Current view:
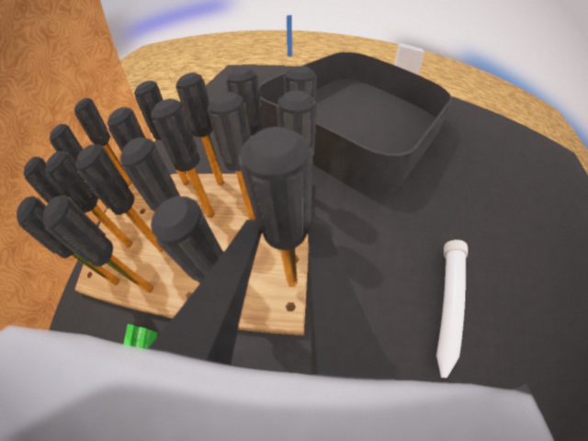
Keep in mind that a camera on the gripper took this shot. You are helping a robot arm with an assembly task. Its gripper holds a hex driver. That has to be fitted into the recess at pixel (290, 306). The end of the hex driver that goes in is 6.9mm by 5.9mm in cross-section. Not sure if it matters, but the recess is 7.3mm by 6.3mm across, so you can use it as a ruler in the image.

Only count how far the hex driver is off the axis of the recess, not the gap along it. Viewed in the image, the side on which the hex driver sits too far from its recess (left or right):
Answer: Right
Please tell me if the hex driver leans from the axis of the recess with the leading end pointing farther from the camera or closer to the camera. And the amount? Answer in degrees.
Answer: Farther, 2 degrees
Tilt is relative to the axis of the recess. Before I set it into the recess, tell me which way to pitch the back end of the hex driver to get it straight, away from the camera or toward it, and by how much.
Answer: Away from the camera by 2°
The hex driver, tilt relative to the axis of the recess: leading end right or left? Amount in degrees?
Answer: Right, 1 degree
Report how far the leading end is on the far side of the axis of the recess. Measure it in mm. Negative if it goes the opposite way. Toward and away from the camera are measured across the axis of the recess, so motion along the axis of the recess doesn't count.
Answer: 12.7
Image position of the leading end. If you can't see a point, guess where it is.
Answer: (292, 282)
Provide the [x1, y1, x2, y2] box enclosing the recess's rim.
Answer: [285, 302, 295, 311]
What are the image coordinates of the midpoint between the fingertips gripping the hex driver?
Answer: (285, 223)
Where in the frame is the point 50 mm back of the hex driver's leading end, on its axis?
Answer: (287, 248)
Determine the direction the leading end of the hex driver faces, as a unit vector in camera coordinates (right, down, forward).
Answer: [0.04, 0.53, 0.85]
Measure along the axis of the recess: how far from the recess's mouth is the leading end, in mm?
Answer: Unclear when looking along the axis: probably 8 to 26 mm. A side view would help.
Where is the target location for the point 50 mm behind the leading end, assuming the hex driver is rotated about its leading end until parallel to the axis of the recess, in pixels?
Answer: (290, 245)
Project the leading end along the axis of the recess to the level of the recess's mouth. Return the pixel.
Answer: (292, 288)
